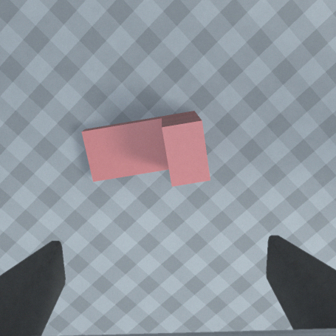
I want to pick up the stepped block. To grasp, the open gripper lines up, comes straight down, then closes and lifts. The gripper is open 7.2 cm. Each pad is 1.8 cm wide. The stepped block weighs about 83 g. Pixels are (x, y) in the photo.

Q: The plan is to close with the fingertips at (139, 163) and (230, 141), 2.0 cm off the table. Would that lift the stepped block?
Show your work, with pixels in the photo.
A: Way in: clear.
The fingers overlap it by 3.6 cm from their tips.
Width at the pads: 2.7 cm
Once gripped, the pads press on it head-on.
Weight: about 83 g
Center of mass: (163, 146), 1.7 cm horizontally from the middle of where it's gripped
The pads can hold that.
Answer: Yes.
